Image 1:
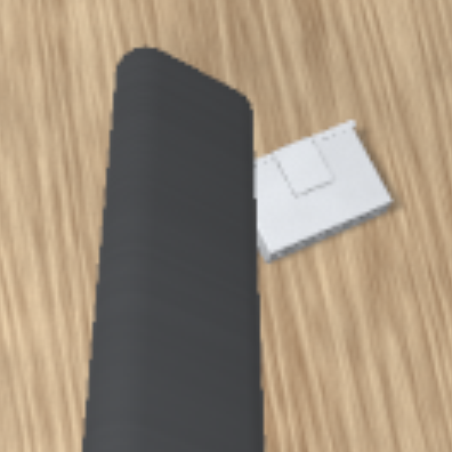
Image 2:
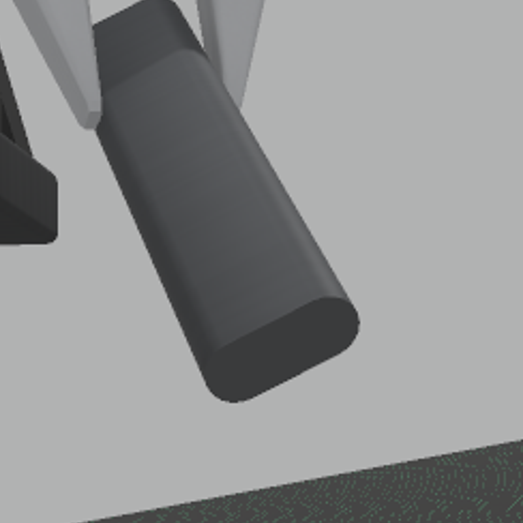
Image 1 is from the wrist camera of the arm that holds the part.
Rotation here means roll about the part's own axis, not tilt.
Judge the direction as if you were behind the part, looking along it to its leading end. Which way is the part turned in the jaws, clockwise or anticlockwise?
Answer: clockwise
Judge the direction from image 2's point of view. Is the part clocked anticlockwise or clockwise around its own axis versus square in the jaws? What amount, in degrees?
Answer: 30° anticlockwise
